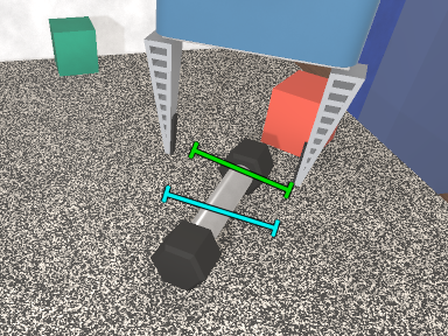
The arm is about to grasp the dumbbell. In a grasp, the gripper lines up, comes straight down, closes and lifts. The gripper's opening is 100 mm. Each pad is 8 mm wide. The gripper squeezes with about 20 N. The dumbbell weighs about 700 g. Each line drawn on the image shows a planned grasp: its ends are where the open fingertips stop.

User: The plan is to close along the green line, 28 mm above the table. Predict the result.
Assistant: It slips out of the fingers as they lift.
